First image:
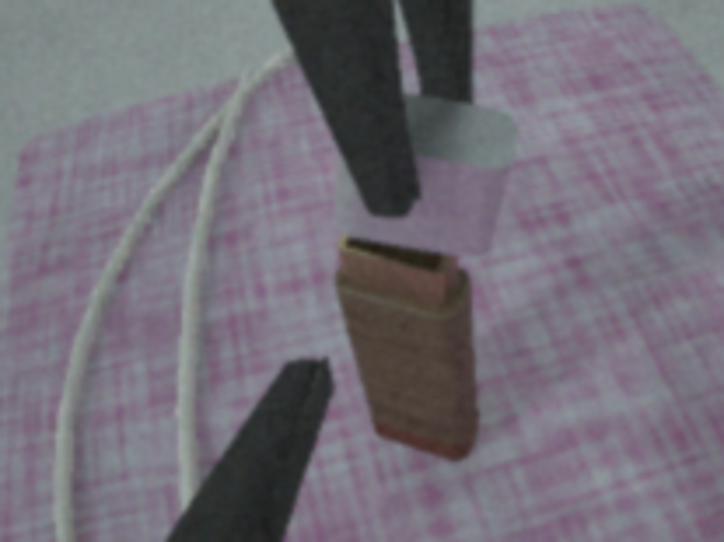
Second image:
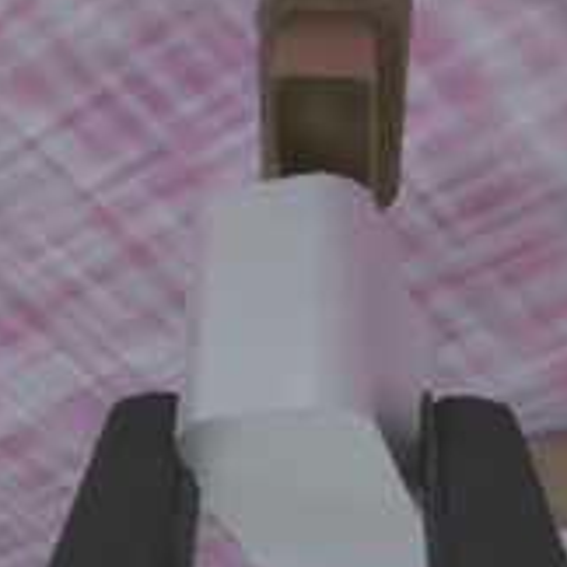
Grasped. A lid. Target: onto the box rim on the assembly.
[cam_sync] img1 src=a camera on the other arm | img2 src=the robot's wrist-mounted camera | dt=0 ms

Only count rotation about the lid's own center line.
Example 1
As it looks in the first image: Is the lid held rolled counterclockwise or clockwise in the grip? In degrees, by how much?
15.5° counterclockwise

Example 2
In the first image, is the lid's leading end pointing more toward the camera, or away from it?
away

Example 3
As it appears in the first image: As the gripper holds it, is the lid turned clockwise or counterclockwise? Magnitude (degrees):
15.5° counterclockwise

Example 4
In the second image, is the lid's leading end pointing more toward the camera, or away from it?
away
